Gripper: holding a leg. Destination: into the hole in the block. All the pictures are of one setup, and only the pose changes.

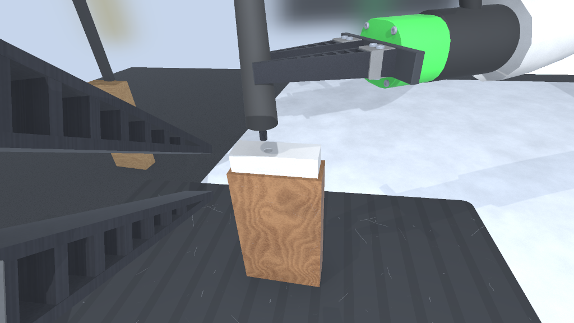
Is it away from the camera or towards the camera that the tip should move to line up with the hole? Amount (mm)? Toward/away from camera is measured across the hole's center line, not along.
Away, 0.4 mm
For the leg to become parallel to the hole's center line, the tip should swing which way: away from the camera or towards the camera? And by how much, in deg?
0 degrees
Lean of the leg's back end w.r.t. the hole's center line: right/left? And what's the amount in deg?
0 degrees
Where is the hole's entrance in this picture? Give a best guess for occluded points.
x=268, y=150
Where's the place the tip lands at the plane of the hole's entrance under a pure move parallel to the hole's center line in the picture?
x=264, y=150
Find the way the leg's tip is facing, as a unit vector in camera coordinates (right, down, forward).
[0.05, 0.85, 0.53]

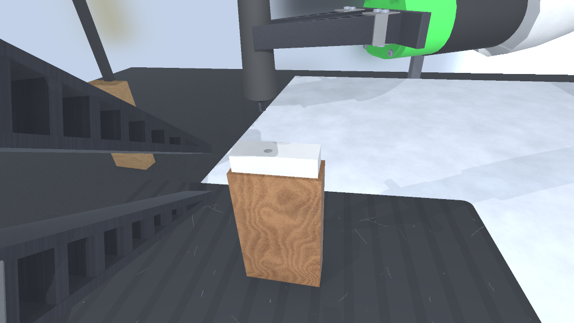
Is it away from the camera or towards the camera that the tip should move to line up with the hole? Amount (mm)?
Towards, 9.8 mm
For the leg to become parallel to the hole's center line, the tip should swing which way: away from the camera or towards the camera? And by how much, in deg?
Towards, 6 degrees
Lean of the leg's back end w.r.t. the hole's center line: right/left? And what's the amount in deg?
Right, 1 degree
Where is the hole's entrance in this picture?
x=268, y=150
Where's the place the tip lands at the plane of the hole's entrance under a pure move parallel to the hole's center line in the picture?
x=265, y=144
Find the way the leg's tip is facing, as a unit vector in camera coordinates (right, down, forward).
[0.02, 0.79, 0.61]

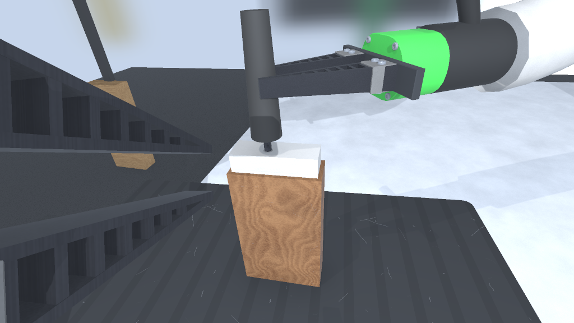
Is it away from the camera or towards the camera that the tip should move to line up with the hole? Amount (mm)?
0.0 mm
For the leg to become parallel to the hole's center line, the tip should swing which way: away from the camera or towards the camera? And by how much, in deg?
0 degrees
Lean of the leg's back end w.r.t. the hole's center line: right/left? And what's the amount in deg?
0 degrees
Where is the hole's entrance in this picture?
x=268, y=150
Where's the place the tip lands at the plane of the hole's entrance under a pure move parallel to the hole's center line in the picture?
x=268, y=150
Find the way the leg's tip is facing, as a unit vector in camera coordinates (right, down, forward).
[0.05, 0.85, 0.53]

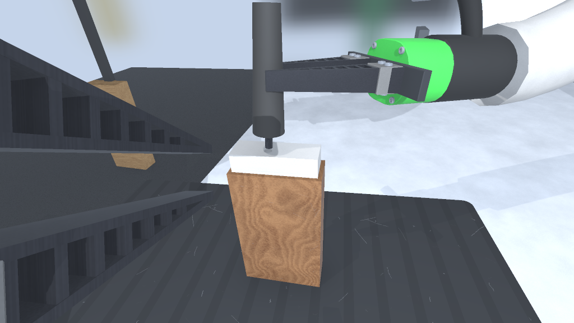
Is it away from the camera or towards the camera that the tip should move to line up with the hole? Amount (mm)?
Away, 2.8 mm
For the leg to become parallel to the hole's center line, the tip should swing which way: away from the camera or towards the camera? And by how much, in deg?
Away, 3 degrees
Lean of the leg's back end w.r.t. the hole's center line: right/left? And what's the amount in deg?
Right, 4 degrees
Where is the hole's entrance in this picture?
x=268, y=150
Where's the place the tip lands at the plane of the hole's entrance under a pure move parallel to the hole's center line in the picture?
x=269, y=151
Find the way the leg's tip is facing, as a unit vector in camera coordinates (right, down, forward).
[-0.02, 0.88, 0.47]

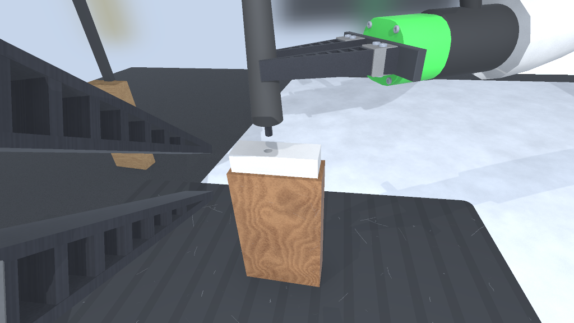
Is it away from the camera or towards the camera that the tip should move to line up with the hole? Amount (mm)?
Towards, 6.5 mm
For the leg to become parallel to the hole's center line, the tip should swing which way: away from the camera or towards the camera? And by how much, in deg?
Towards, 1 degree
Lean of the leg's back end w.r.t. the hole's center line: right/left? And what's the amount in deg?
0 degrees
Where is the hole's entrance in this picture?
x=268, y=150
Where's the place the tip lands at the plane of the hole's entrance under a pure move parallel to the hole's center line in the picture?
x=270, y=146
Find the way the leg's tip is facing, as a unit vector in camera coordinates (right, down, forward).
[0.05, 0.84, 0.54]

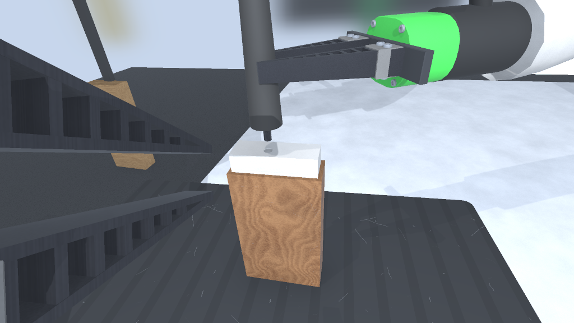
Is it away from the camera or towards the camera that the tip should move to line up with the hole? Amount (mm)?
Away, 3.6 mm
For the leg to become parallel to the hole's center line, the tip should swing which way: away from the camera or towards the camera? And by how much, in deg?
0 degrees
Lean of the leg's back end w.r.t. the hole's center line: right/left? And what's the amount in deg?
0 degrees
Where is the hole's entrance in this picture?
x=268, y=150
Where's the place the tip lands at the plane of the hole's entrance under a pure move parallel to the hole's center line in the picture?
x=269, y=152
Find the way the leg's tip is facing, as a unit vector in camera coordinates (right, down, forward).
[0.05, 0.84, 0.53]

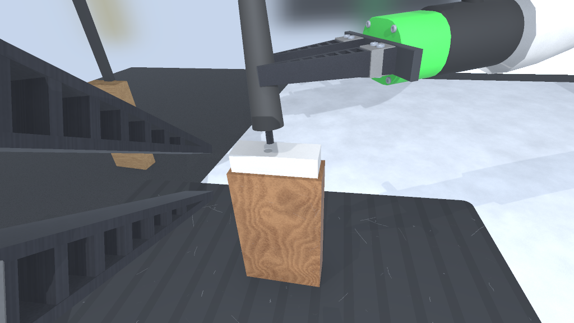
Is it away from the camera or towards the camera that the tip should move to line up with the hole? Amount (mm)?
Away, 1.6 mm
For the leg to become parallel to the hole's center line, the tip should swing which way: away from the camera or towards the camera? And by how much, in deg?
Away, 10 degrees
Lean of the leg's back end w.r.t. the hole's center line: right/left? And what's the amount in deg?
Left, 2 degrees
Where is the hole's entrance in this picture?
x=268, y=150
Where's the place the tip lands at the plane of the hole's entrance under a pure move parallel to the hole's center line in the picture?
x=271, y=151
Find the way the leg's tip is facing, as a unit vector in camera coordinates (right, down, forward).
[0.10, 0.92, 0.37]

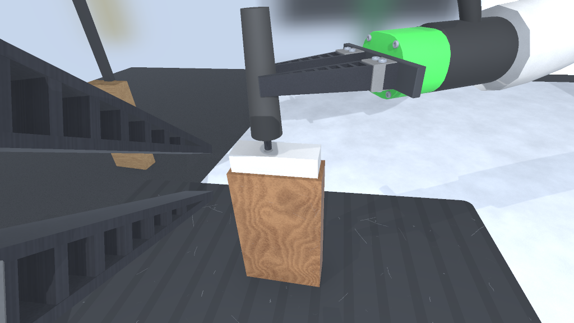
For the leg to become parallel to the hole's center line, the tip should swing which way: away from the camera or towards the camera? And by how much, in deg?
0 degrees
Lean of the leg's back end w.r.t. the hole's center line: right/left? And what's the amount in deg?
0 degrees
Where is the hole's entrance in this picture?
x=268, y=150
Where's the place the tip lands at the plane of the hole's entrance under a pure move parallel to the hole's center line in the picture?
x=268, y=150
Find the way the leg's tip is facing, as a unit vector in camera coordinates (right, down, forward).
[0.05, 0.85, 0.53]
